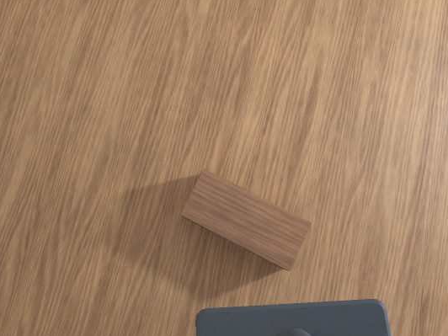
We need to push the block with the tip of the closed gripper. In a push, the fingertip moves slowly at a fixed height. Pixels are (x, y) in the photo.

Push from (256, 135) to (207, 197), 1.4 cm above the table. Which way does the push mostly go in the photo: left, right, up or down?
down

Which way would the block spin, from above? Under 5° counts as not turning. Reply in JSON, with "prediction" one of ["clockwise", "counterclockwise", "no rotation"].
{"prediction": "counterclockwise"}
